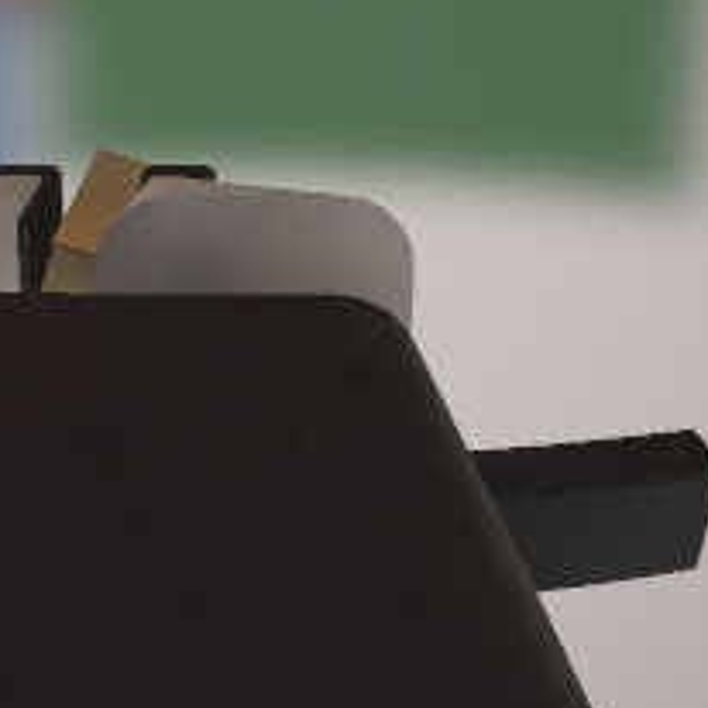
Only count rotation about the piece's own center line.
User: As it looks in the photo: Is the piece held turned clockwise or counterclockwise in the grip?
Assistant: Clockwise
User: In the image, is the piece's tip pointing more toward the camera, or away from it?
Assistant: Away
